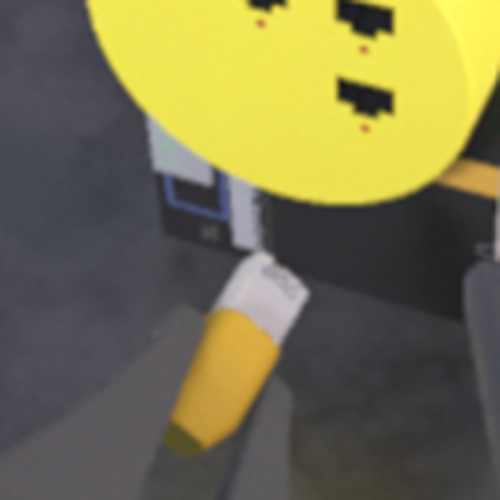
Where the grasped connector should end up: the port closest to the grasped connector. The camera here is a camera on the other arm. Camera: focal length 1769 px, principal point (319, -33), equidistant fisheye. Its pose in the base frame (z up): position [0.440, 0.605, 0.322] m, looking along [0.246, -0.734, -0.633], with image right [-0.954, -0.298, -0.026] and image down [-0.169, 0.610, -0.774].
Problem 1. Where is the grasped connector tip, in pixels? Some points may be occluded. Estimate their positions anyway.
(276, 276)

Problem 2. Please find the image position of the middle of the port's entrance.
(365, 96)

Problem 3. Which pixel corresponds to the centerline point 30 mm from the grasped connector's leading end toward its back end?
(201, 398)

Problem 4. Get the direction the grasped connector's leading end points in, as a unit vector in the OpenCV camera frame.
[0.41, -0.59, 0.69]

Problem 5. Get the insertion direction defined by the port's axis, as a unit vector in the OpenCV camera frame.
[0.38, -0.59, 0.71]

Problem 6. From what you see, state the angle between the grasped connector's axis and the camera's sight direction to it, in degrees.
55.3°

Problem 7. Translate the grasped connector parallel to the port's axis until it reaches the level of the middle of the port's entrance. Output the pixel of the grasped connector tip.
(365, 117)

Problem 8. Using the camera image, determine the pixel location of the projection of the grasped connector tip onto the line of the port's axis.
(274, 254)

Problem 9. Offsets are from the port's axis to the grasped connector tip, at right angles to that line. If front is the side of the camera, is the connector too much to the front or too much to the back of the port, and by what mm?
Too much to the back, 5 mm.

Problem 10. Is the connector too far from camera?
Yes

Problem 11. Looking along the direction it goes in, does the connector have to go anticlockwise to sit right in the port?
Yes

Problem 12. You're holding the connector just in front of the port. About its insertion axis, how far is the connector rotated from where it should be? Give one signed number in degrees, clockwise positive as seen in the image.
+39.1°

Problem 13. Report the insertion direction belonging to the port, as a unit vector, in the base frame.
[-0.09, -1.00, 0.00]

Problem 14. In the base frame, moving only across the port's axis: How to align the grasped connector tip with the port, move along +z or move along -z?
+z

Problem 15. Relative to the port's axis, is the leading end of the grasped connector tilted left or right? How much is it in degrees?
right, 1.3°

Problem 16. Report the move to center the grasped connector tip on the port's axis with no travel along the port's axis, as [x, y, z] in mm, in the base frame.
[0.1, 0.0, 5.8]

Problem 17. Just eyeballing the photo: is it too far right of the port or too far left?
It's too far right.

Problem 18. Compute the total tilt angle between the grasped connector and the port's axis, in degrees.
1.7°
